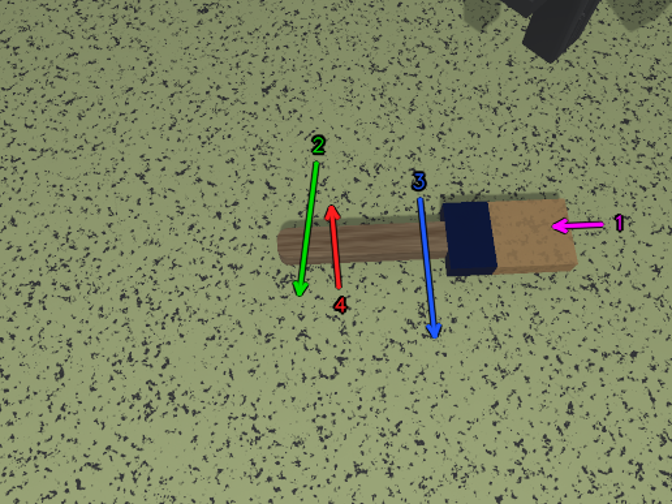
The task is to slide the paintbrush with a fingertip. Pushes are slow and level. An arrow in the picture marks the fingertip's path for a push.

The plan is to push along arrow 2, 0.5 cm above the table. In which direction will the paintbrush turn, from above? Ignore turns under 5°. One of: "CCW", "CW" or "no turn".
CCW
